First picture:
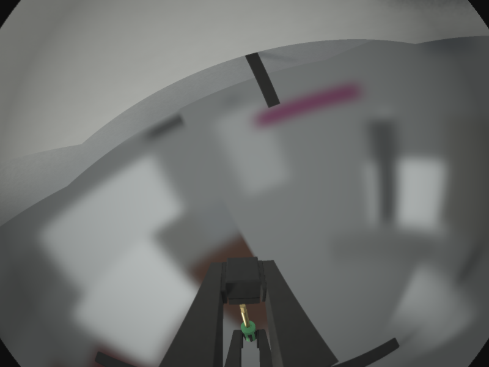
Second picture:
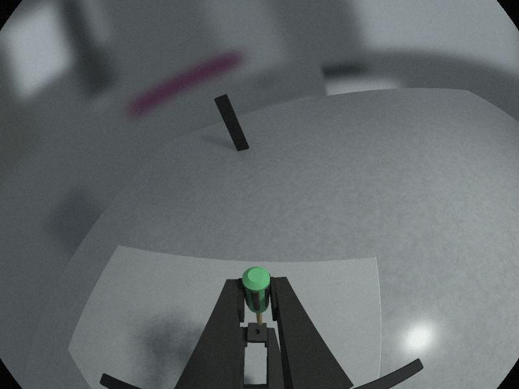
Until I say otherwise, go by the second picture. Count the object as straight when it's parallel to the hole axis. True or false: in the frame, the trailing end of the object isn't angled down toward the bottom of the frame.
True
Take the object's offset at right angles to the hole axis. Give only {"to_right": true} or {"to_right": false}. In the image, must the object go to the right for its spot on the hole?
{"to_right": false}
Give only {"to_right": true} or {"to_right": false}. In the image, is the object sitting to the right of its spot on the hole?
{"to_right": true}
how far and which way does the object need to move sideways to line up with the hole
1.4 mm left
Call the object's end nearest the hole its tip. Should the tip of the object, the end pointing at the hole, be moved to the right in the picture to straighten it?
No
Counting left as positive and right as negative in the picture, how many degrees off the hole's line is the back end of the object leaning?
4°
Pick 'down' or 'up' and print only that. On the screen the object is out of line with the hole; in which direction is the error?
up
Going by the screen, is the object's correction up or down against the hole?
The correction is down on the screen.
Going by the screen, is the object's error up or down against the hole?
The error is up on the screen.
